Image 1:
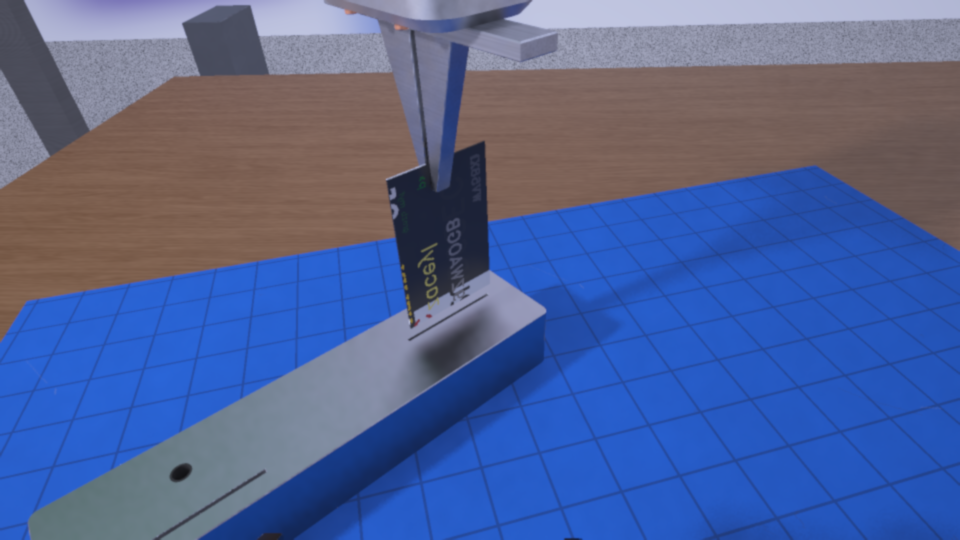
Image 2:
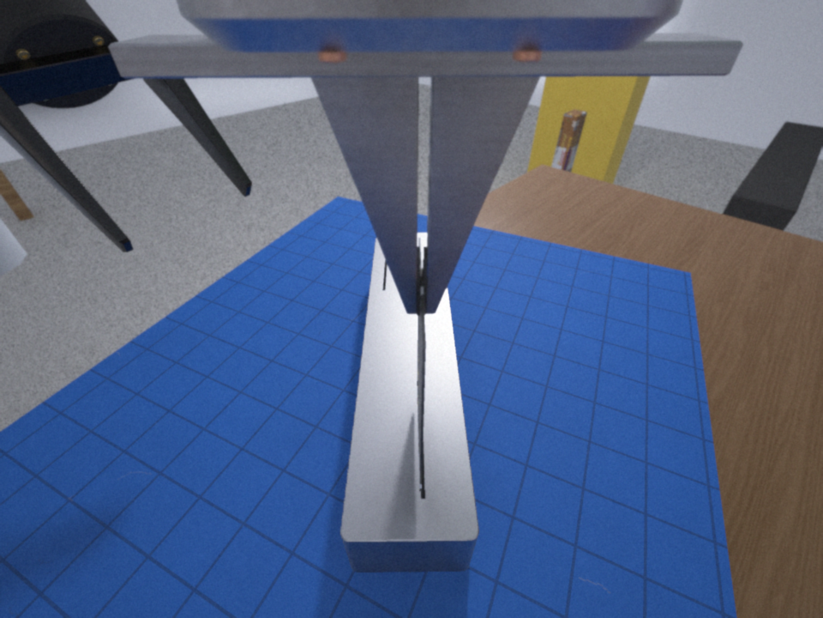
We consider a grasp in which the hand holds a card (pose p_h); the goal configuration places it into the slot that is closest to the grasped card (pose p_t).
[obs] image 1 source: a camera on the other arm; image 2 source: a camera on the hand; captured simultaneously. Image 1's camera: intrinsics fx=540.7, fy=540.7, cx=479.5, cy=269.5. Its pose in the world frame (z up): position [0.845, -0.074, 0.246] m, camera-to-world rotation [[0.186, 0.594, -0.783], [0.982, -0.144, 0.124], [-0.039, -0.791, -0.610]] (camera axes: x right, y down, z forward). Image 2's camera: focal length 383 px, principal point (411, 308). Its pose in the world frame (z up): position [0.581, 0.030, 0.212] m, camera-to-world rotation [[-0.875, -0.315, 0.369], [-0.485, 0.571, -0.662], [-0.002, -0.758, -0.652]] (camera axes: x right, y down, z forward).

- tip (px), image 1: (451, 305)
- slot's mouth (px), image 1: (449, 315)
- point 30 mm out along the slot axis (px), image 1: (445, 272)
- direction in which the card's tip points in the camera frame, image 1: [0.04, 0.79, 0.61]
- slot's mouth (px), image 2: (421, 439)
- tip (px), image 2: (418, 432)
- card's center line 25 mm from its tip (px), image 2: (419, 399)
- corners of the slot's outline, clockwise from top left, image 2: (418, 393), (421, 393), (425, 497), (421, 497)
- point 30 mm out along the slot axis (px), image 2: (422, 401)
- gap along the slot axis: 8.1 mm
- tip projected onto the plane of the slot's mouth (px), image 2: (418, 441)
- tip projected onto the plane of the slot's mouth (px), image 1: (452, 316)
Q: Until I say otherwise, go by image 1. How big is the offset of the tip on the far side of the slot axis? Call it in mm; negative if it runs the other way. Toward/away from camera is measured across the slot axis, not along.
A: -0.5
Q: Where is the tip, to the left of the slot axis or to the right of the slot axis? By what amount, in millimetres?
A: 1.6 mm right
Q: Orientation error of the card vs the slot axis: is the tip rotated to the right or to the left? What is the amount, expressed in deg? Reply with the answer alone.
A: 0 degrees
